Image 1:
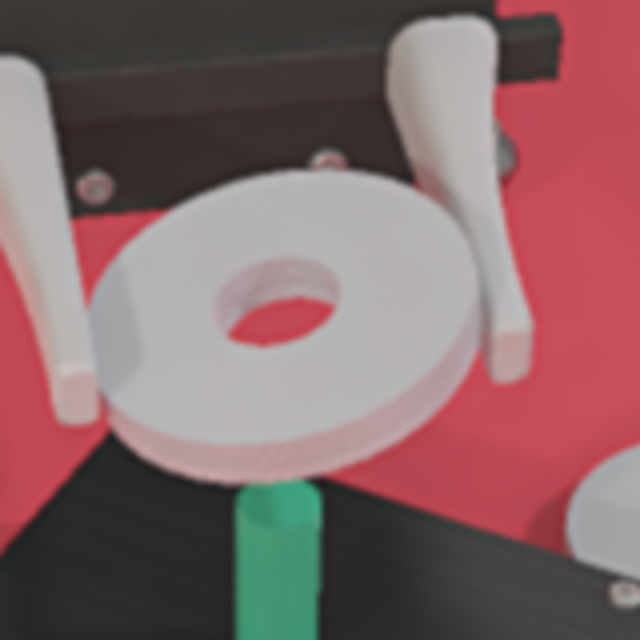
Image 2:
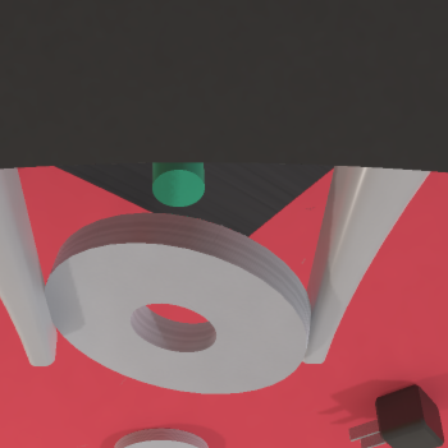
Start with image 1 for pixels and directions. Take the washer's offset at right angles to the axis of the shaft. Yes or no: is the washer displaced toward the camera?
Yes

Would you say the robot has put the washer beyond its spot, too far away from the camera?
No

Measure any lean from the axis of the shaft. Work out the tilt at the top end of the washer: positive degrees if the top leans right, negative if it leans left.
-11.5°

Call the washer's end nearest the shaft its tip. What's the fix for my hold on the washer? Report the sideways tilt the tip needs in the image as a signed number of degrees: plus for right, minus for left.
-11.5°

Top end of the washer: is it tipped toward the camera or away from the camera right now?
toward
